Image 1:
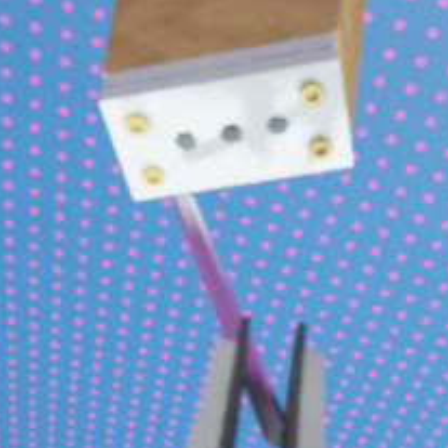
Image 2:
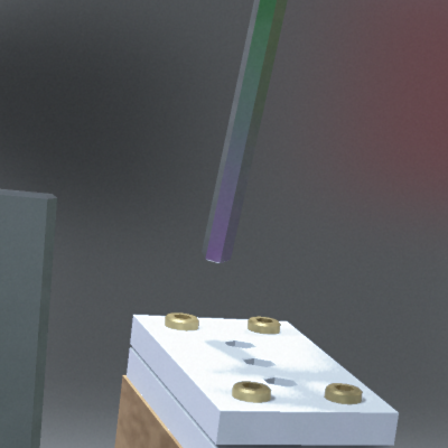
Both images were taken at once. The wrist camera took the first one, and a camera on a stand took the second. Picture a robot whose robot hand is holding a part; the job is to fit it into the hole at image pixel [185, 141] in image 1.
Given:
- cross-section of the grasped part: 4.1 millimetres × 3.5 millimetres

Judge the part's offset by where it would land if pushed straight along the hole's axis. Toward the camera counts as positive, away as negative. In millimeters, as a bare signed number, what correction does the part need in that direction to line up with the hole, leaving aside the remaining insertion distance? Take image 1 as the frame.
4.8
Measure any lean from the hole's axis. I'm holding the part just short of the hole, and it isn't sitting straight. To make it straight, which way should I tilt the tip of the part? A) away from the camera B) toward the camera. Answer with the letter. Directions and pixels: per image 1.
B
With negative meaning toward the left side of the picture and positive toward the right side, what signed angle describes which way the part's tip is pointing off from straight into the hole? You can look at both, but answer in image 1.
-16°
